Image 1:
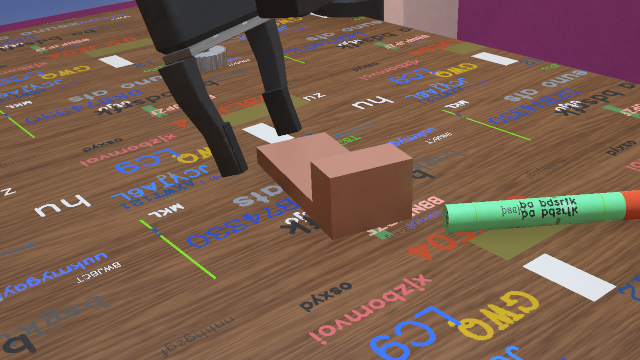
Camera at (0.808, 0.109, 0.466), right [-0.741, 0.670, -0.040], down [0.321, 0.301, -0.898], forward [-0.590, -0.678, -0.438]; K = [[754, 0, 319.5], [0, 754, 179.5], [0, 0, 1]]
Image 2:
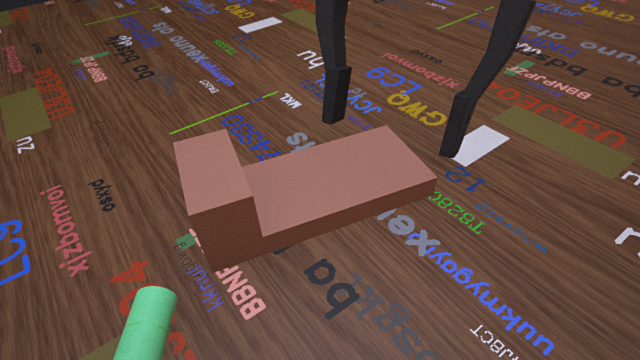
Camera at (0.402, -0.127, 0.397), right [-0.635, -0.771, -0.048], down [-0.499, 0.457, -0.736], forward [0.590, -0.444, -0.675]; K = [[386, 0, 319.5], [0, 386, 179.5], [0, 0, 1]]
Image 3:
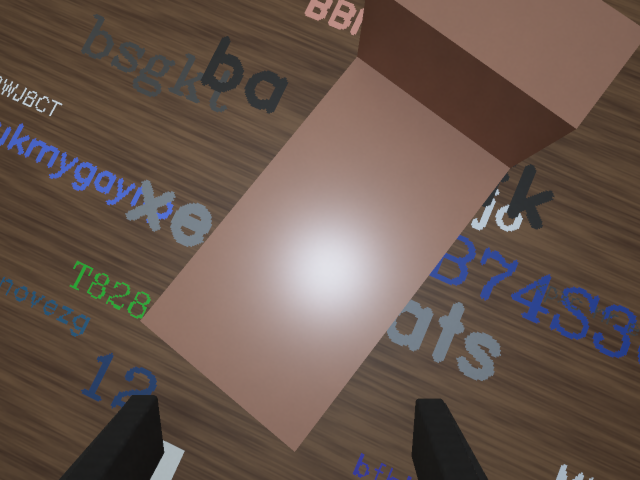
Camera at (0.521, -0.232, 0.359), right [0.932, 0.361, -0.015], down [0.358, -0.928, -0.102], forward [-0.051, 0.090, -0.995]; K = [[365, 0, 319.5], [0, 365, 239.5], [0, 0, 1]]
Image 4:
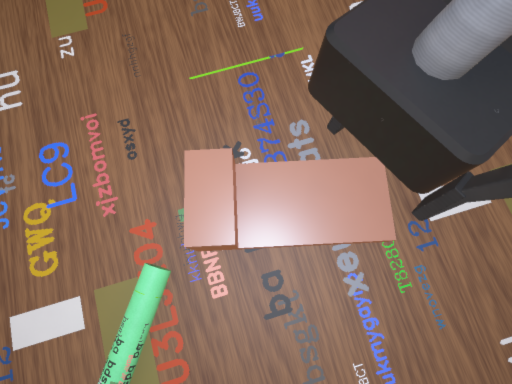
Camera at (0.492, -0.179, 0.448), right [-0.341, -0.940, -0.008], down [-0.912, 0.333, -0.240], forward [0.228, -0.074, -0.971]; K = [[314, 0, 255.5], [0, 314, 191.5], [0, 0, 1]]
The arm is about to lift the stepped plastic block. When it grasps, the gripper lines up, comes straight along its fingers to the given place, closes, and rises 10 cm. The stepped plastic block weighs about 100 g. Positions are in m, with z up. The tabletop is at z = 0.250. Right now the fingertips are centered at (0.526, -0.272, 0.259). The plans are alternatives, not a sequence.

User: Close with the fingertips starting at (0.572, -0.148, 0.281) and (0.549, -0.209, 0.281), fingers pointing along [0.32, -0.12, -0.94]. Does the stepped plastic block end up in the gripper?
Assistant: Yes.

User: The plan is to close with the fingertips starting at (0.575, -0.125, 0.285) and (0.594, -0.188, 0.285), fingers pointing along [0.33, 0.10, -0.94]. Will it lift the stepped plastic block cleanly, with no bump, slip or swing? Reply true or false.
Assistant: false

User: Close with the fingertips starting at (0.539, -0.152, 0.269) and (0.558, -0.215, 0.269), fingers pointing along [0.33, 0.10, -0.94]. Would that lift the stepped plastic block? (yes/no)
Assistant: no

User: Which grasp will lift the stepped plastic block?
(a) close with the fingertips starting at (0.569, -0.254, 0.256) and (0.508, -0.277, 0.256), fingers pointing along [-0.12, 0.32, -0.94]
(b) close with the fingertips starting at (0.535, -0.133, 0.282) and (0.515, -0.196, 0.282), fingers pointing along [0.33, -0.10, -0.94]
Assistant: (b)

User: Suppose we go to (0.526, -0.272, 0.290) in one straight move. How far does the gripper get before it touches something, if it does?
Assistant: All the way

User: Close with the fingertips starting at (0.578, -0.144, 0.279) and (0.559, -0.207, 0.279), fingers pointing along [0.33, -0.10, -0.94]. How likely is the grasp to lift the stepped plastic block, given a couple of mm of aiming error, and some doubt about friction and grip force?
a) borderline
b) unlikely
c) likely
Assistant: c

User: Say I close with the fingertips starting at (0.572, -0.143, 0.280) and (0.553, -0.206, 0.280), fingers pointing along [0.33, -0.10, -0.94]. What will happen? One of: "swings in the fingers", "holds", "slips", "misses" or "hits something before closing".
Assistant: holds

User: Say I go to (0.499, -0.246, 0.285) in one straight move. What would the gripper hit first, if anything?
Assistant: Nothing

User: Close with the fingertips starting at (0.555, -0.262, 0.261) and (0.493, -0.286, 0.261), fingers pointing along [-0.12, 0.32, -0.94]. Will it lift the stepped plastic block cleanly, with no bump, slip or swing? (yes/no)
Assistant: no

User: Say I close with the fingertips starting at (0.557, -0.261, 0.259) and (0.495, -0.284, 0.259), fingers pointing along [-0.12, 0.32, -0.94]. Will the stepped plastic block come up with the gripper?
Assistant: No

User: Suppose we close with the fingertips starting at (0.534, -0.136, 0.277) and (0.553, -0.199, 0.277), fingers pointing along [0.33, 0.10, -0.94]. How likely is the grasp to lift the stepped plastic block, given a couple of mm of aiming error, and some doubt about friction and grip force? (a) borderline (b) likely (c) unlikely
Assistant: b

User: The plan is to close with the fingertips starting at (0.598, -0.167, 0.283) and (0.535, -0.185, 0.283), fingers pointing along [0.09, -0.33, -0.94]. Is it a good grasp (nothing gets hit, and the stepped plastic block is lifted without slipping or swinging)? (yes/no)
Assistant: no

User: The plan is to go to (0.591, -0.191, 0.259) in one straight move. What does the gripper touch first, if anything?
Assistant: The stepped plastic block

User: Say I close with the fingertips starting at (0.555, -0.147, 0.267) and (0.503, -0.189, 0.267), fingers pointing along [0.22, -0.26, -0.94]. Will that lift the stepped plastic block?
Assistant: Yes.

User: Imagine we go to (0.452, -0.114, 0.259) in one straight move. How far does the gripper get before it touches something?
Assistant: About 0.016 m

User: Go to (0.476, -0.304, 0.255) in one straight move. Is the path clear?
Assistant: No
